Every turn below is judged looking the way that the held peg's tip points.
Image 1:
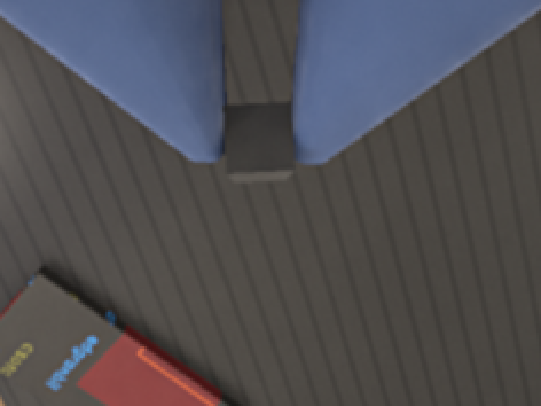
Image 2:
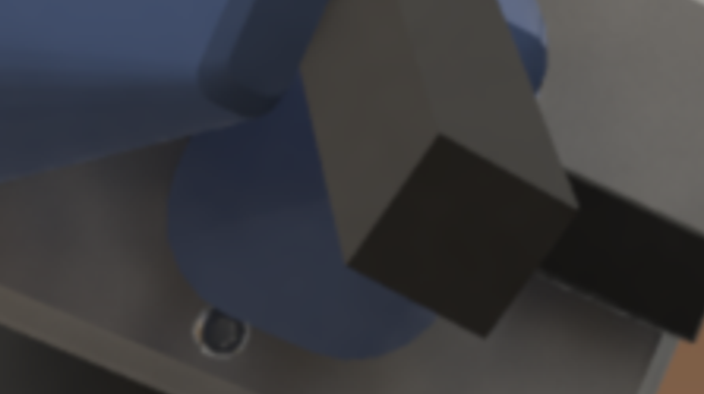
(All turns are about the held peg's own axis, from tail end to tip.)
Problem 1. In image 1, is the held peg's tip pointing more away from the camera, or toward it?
Away
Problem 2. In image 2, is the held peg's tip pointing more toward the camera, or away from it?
Toward
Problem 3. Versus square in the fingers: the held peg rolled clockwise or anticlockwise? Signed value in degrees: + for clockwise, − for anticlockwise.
-4.0
